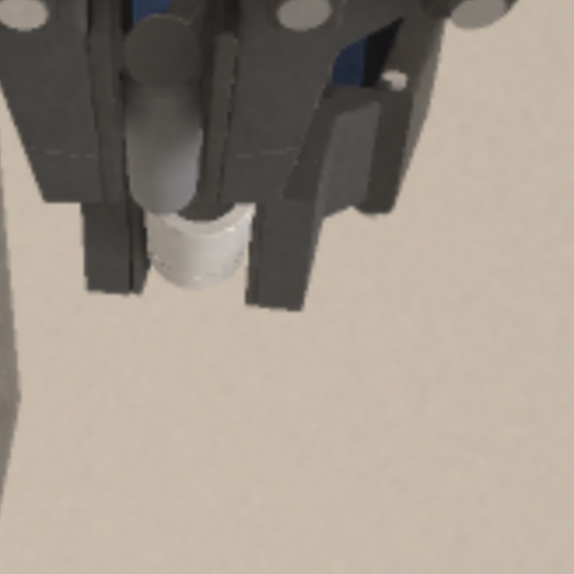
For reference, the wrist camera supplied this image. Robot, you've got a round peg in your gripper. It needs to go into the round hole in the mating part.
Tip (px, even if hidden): [163, 184]
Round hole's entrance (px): [201, 183]
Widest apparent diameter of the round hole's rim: 82 px
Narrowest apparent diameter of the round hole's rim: 77 px
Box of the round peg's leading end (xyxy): [134, 156, 191, 212]
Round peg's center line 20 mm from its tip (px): [162, 124]
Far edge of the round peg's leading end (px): [164, 156]
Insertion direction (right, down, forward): [0.02, 0.15, 0.99]
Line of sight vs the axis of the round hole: 26°
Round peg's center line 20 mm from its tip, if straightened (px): [163, 118]
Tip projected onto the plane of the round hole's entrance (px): [163, 186]
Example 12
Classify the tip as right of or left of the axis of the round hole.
Left
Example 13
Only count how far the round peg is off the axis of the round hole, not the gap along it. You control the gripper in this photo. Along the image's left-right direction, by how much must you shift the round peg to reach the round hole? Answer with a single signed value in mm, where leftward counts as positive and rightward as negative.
-6.0 mm
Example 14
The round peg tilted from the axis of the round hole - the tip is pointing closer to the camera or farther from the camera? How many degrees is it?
3° farther
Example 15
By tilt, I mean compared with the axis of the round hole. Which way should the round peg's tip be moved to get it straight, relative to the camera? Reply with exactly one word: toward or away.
toward
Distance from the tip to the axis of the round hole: 6.1 mm
